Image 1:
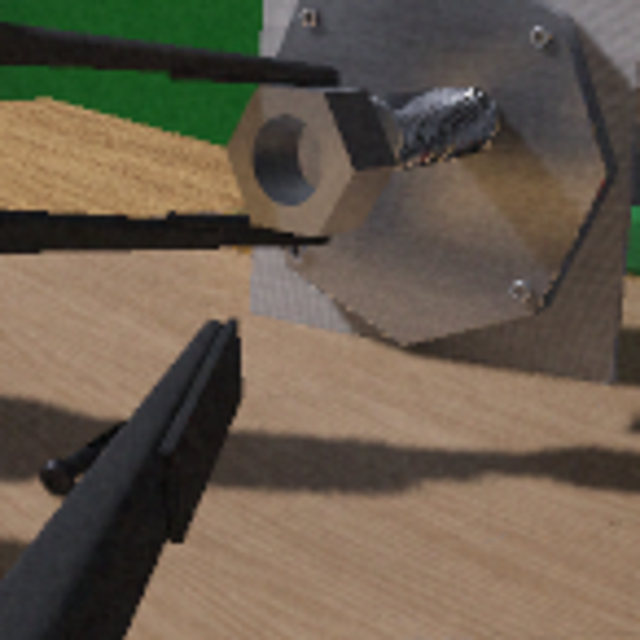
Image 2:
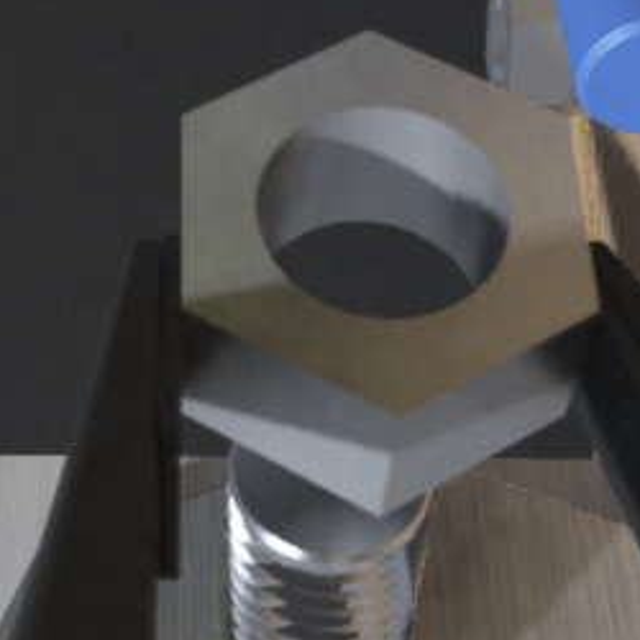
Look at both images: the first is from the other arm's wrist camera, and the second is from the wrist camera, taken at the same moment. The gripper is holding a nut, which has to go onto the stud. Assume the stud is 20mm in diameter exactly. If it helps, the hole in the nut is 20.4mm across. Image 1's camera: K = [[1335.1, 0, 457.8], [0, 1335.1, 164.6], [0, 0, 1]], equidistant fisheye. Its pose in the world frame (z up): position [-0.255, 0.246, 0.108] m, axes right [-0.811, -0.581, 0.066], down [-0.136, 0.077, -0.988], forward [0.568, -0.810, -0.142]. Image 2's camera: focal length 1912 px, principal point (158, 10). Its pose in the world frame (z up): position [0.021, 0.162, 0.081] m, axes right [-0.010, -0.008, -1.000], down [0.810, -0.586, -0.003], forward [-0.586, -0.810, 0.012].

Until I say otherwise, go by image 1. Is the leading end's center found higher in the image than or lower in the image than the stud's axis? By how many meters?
0.003 m lower
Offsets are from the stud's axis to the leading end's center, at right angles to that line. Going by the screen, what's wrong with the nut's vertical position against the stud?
It's low
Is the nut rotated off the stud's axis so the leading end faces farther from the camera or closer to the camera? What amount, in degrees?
6° closer
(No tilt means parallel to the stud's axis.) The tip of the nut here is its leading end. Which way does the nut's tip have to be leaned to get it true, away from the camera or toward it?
Away
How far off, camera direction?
2 mm too close to the camera.
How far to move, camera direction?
2 mm away from the camera.
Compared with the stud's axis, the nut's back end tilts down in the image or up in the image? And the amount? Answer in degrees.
1° up
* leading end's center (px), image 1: (332, 154)
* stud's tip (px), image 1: (366, 137)
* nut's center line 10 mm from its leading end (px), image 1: (306, 157)
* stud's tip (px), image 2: (330, 468)
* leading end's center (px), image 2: (366, 319)
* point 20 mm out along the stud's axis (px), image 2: (343, 340)
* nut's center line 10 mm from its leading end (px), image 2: (375, 256)
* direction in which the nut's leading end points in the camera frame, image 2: [0.01, 0.64, 0.77]
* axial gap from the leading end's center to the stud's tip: 0.020 m
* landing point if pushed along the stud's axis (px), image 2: (351, 446)
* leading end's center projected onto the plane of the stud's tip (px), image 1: (374, 146)
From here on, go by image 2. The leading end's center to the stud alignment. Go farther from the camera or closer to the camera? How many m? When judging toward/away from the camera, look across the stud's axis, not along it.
0.003 m closer
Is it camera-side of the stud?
No.
